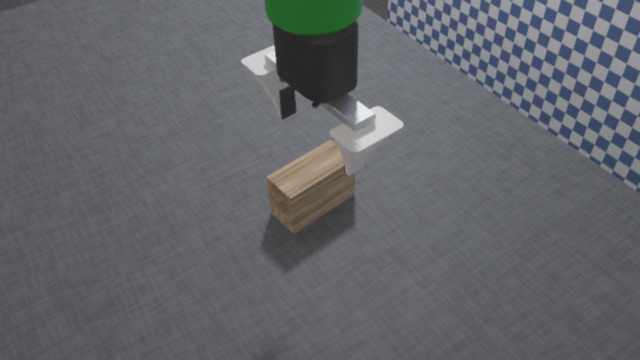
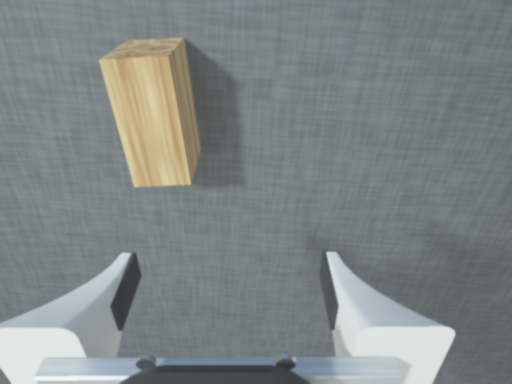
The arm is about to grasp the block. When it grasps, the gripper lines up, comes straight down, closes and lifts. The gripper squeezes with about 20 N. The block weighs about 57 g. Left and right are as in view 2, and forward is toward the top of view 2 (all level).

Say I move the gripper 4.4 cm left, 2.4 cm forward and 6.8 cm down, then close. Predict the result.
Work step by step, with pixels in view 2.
Open fingertips: (78, 131) and (216, 130)
Their height above the table: 4.7 cm
Way in: clear.
Between the pads: nothing. They close 0.4 cm short of it.
Answer: The fingers miss it, and close on air.

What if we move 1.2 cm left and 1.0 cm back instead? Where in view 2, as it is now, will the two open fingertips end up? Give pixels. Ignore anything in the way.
(111, 282) and (286, 282)

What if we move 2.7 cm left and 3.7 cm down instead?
(101, 206) and (249, 206)

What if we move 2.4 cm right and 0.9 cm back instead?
(203, 280) and (379, 279)

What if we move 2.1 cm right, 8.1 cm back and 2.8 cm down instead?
(215, 333) and (336, 332)

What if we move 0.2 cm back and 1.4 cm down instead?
(149, 243) and (315, 242)

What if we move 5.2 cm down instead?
(167, 188) and (304, 187)

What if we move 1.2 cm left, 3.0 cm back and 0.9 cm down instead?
(128, 298) and (283, 297)
